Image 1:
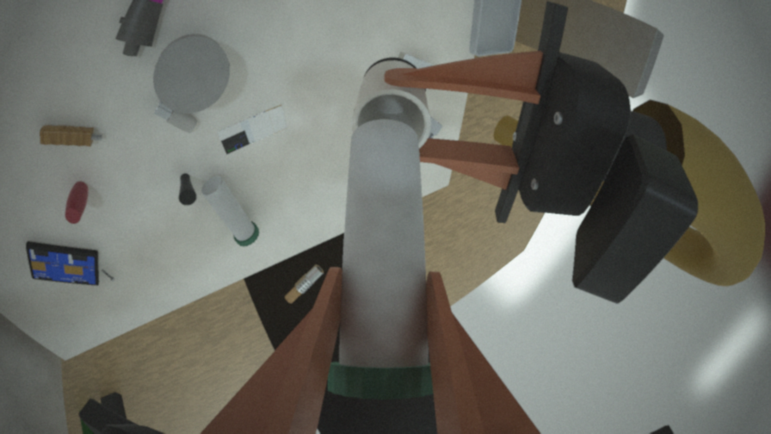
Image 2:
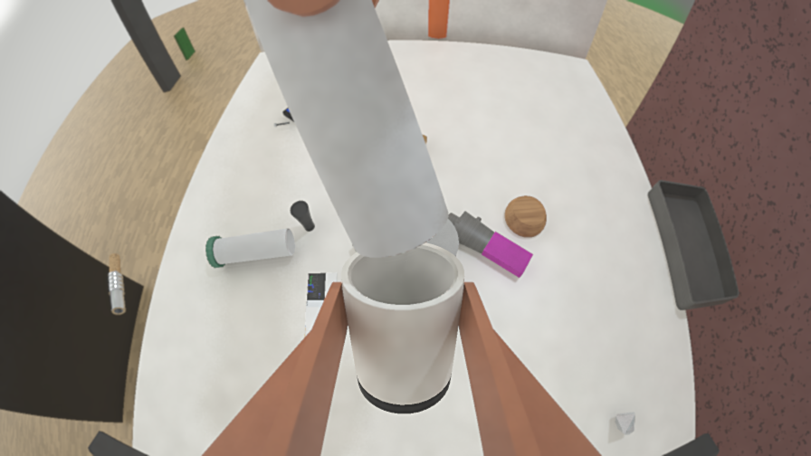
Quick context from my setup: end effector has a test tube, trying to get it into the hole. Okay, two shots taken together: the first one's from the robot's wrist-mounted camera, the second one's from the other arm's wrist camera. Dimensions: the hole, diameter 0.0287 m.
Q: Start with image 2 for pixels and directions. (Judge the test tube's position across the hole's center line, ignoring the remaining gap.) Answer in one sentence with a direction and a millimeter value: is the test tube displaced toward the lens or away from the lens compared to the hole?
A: It is displaced 2.3 mm away from the lens.
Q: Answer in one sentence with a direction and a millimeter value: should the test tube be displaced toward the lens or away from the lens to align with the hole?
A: It should be displaced 2.3 mm toward the lens.
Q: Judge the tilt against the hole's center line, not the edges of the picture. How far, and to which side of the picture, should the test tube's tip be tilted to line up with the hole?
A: 19° to the left
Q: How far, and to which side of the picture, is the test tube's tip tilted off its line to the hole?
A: 19° to the right
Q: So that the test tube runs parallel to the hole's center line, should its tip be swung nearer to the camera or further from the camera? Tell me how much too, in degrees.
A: Nearer, 2°
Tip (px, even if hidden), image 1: (384, 140)
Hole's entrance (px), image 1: (391, 125)
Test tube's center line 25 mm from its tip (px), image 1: (384, 195)
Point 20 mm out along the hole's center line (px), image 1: (389, 151)
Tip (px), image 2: (401, 229)
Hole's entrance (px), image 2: (402, 269)
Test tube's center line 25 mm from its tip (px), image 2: (365, 142)
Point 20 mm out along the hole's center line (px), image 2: (402, 201)
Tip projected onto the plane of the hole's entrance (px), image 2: (401, 265)
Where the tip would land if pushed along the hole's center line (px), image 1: (385, 126)
